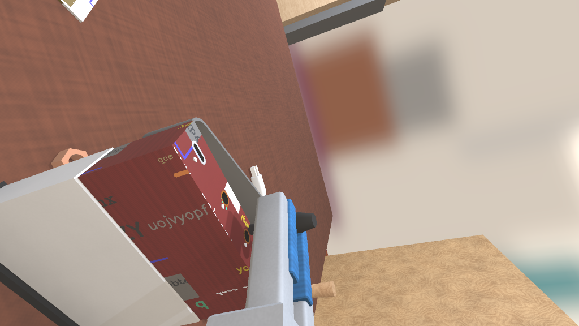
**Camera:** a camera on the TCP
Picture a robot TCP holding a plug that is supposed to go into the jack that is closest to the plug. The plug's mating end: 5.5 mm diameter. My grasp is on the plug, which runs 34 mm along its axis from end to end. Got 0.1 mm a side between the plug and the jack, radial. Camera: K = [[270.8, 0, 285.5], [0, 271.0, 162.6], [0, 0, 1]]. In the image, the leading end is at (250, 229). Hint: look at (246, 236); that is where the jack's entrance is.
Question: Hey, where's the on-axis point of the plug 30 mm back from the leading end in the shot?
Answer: (306, 221)
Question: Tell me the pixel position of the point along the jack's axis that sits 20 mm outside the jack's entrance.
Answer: (285, 226)
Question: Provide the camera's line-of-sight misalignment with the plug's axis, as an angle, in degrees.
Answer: 59.0°
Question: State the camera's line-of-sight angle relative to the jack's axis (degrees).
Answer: 68.5°
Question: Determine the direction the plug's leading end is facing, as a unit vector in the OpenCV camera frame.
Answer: [-0.91, 0.22, 0.36]
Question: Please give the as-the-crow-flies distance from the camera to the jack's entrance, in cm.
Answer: 13.9 cm
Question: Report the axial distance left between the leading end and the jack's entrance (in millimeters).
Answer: 1.5 mm
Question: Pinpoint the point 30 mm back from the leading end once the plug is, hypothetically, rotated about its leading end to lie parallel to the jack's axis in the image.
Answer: (307, 214)
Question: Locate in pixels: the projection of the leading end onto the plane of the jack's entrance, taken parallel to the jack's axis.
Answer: (247, 230)
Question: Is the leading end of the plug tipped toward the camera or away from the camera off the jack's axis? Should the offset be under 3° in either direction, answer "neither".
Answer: away
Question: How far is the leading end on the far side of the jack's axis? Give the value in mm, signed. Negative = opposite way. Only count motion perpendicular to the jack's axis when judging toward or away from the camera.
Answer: 2.6
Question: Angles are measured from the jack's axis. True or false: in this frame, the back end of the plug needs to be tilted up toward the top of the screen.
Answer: True
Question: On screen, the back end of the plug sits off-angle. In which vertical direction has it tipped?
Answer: Down
